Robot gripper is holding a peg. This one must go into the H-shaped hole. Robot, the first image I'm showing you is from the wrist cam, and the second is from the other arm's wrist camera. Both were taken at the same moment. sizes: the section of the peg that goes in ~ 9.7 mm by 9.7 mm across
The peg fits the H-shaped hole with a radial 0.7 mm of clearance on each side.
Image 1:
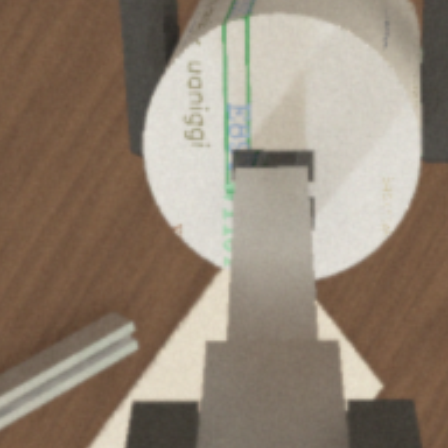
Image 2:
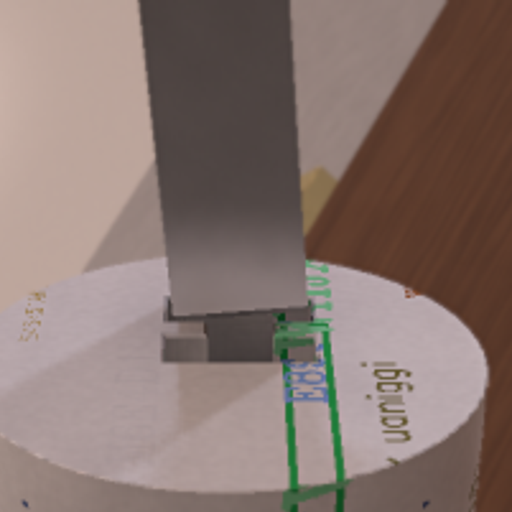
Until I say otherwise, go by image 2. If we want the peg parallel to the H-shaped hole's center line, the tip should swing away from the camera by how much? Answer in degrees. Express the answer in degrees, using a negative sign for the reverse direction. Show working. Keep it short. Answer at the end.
If it were straight, the peg would be seen about 66° from end-on
It's seen about 66° from end-on
Its back end leans 66 - 66 = 0°
Answer: 0

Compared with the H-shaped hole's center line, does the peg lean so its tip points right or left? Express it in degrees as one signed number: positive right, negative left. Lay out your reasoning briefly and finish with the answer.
Tip at (240, 291)
10 mm back along its center line: (229, 159)
If it were straight, that would be at (241, 159)
The difference has a component of 11.9 px left
At about 14.2 px/mm, that's 11.9 / 14.2 = 0.8 mm
Its back end leans asin(0.8 / 10) = 5° that way, so its tip points right
Answer: 5
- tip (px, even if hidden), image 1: (271, 200)
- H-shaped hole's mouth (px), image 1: (273, 189)
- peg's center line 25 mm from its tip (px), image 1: (272, 271)
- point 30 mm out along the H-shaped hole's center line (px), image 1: (253, 275)
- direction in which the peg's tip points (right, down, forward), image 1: [0.00, -0.50, 0.86]
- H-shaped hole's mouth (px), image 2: (240, 327)
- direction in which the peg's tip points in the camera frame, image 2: [0.08, 0.80, 0.59]
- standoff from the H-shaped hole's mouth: 2.6 mm
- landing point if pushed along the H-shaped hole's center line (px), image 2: (240, 324)
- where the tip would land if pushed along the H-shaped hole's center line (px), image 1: (273, 193)
